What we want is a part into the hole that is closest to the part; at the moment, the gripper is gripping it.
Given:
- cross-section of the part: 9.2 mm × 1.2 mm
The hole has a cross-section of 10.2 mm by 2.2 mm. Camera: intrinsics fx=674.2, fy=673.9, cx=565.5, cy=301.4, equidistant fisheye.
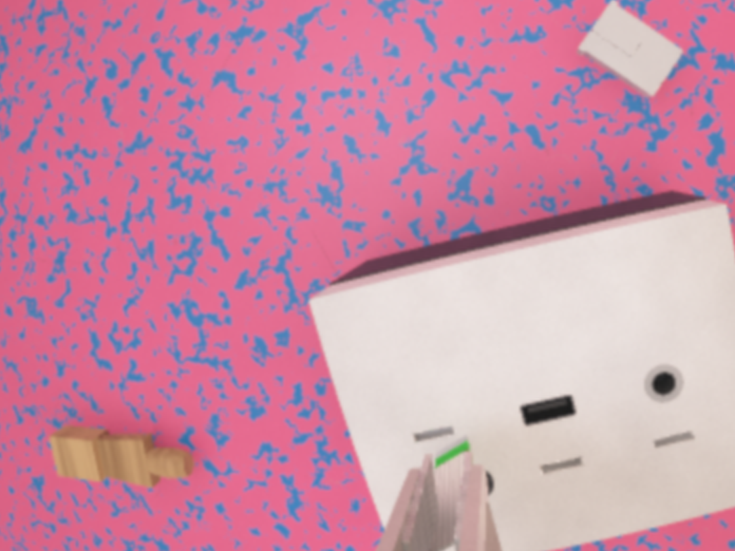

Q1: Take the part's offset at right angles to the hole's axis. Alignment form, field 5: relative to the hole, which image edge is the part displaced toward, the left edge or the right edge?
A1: Right edge

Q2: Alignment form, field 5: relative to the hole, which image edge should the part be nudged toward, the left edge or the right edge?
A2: Left edge

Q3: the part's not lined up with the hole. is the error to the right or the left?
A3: to the right

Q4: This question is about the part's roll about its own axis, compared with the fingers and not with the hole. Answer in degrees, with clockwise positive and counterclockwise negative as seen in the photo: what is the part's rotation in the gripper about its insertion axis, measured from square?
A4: -27°

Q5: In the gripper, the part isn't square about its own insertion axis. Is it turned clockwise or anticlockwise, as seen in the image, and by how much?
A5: anticlockwise, 27°

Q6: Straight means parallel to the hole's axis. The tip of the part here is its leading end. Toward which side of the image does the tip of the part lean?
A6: Left

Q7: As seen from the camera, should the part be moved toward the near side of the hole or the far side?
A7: near

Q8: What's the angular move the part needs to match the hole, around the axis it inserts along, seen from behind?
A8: 17 degrees clockwise

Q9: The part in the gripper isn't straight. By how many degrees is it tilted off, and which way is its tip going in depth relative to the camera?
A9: 5°, tip away from the camera

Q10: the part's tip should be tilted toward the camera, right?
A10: yes

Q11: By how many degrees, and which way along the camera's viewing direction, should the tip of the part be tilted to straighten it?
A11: 5° toward the camera
